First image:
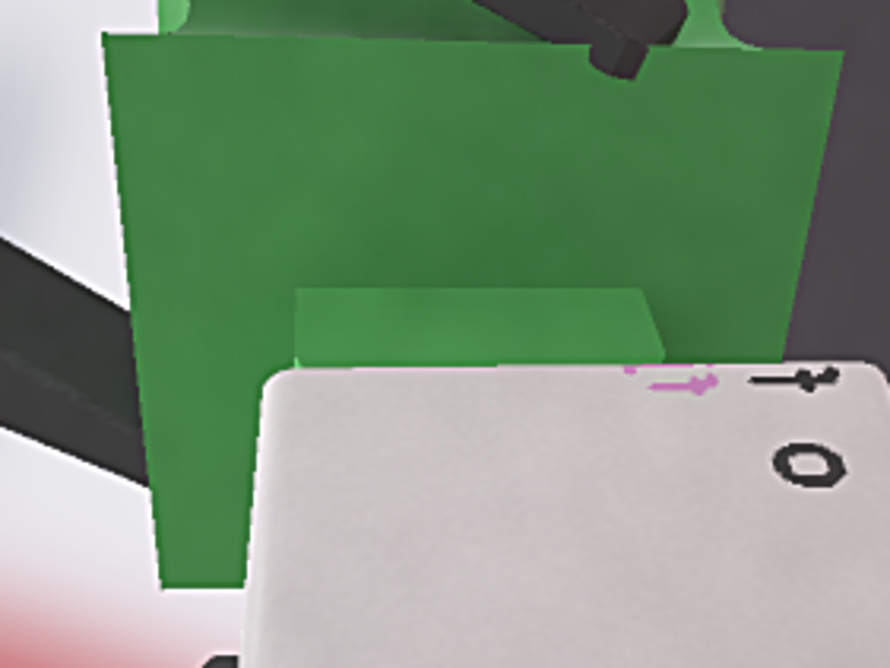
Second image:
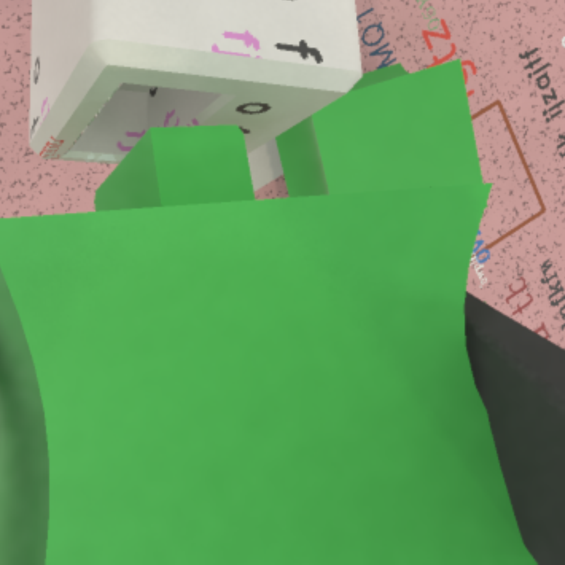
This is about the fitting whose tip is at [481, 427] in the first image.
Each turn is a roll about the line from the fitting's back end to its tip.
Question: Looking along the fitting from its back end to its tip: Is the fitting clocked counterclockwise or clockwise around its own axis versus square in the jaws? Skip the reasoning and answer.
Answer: Clockwise

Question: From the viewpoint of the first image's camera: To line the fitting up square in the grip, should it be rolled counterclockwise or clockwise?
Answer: Clockwise

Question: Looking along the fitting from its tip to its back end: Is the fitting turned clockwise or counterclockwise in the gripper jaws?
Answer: Counterclockwise

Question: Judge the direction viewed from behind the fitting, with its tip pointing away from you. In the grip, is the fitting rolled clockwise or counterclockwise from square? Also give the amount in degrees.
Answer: Clockwise, 17°
